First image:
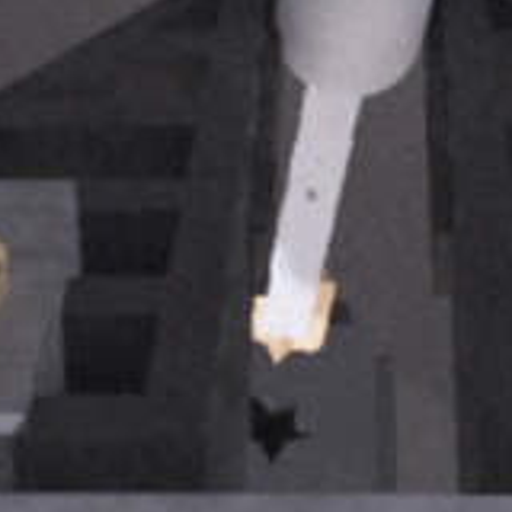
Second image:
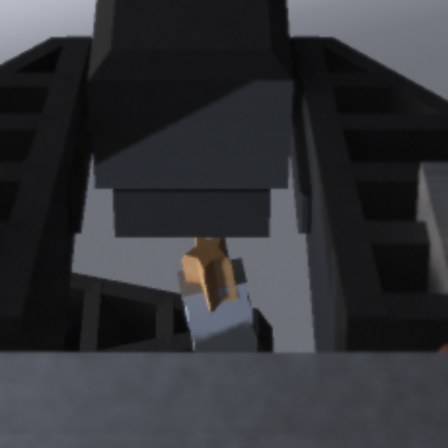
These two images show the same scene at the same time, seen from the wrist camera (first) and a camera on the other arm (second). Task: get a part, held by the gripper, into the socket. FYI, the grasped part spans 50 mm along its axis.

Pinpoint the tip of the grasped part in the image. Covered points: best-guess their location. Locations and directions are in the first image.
(282, 333)
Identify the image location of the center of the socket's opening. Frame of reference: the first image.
(272, 423)
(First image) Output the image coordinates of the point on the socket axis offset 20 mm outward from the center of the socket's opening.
(261, 293)
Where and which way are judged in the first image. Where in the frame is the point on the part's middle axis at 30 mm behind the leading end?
(341, 58)
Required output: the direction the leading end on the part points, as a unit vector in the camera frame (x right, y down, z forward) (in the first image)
[-0.13, 0.74, 0.66]
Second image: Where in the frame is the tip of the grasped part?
(206, 250)
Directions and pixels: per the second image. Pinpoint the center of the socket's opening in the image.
(192, 182)
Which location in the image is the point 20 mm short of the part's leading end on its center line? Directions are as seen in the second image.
(225, 343)
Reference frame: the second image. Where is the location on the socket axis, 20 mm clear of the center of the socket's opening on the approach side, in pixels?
(193, 309)
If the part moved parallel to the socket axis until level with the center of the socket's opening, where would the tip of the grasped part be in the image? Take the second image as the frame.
(206, 174)
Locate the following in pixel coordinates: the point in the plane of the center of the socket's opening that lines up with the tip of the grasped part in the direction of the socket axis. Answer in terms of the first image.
(287, 404)
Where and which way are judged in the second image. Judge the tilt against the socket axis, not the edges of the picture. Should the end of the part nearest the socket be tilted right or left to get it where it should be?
right
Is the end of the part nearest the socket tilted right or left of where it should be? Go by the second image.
left
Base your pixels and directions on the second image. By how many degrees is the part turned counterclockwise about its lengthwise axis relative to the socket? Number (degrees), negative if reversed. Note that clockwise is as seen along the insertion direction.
-10
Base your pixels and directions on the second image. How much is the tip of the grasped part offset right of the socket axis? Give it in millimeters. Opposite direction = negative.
1.4
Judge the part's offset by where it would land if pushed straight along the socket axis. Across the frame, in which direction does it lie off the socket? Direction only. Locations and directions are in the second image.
right
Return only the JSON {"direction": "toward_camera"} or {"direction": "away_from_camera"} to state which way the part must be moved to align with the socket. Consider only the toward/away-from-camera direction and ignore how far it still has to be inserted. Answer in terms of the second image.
{"direction": "toward_camera"}
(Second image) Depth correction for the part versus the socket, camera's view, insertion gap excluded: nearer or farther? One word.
nearer
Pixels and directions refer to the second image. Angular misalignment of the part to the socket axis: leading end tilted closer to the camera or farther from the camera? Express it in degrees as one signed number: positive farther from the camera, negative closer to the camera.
-9
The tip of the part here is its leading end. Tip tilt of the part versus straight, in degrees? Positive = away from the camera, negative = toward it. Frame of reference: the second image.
-9°
